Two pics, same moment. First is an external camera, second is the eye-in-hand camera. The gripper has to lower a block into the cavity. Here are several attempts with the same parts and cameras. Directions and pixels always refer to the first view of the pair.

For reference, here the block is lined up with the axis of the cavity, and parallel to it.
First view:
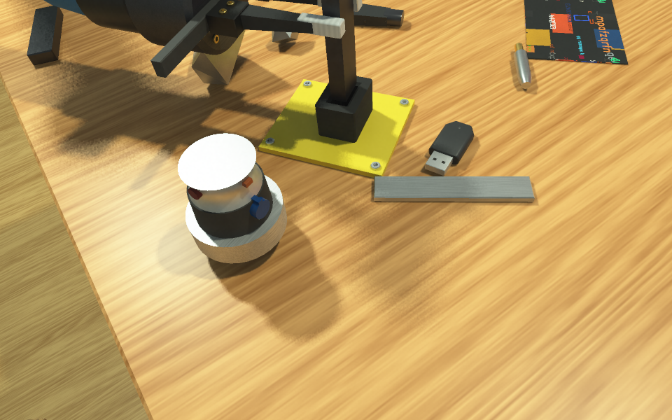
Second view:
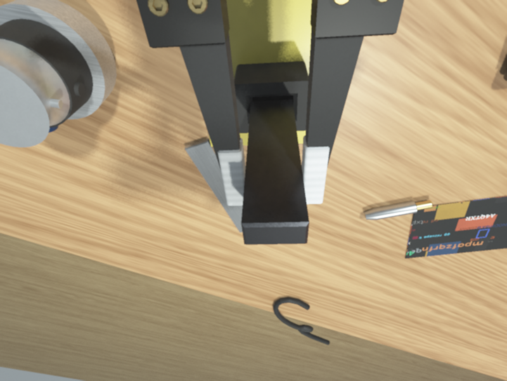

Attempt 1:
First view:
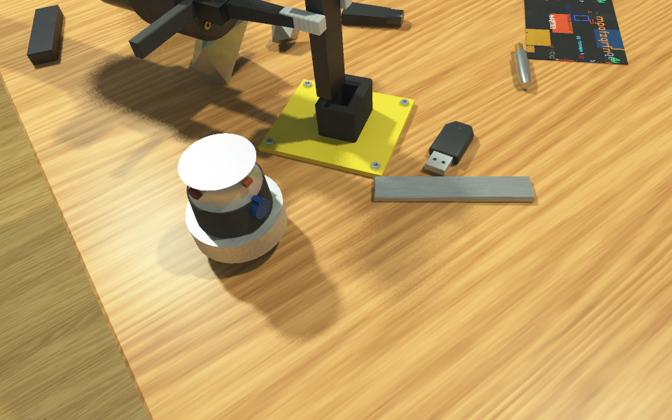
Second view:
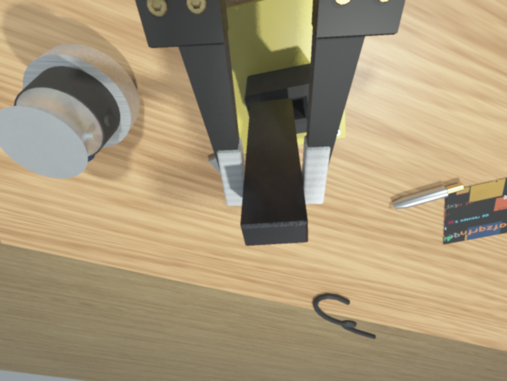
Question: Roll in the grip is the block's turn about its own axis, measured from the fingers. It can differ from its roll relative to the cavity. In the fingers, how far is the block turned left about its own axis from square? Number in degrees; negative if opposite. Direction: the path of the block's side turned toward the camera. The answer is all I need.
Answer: -4
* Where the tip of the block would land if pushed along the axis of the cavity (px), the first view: (331, 95)

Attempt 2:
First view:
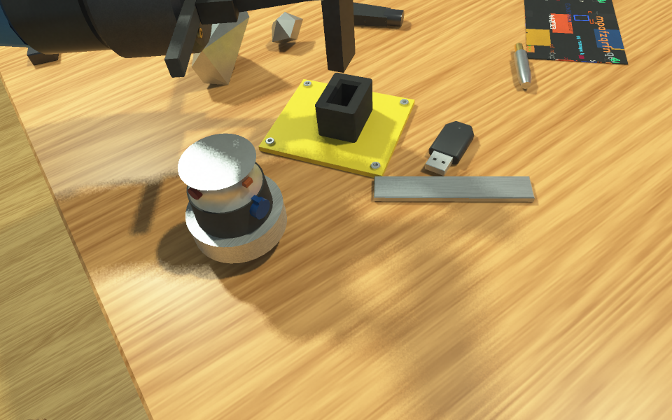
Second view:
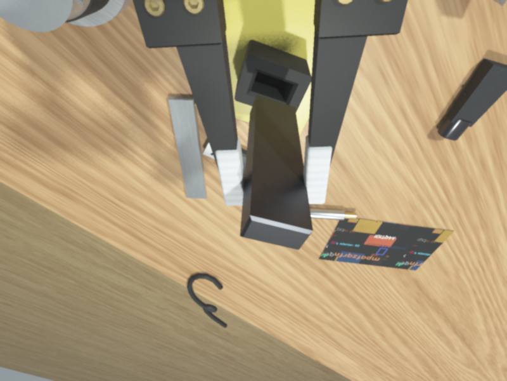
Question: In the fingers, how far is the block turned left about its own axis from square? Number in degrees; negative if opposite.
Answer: 22
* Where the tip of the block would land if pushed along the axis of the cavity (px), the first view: (344, 92)
